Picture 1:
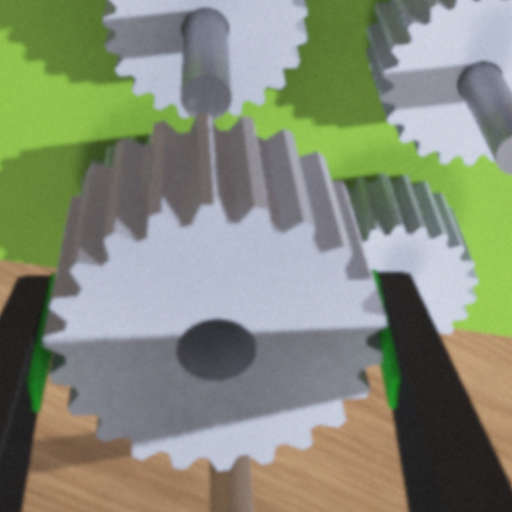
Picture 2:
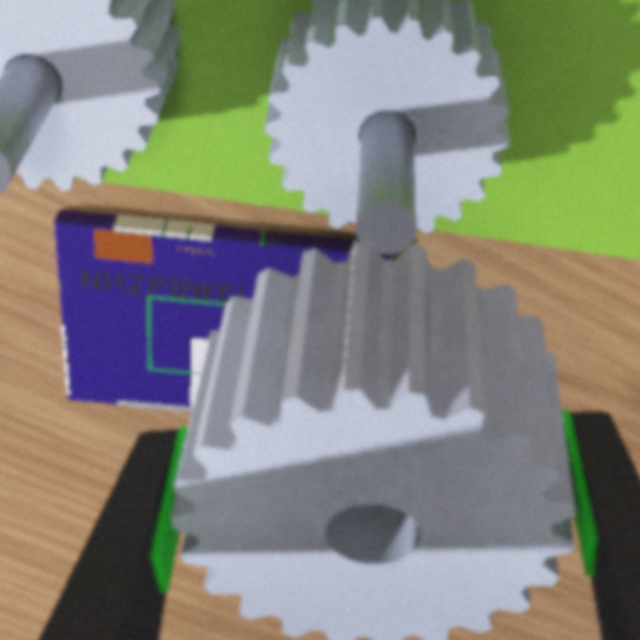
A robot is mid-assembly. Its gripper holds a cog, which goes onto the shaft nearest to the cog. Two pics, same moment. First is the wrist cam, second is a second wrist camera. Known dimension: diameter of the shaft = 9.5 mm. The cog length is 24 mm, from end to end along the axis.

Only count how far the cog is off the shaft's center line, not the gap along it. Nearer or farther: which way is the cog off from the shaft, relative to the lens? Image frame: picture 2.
Nearer

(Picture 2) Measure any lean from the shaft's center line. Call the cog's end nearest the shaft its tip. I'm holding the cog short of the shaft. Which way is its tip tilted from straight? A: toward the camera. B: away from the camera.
A

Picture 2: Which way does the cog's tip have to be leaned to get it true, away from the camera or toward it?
Away
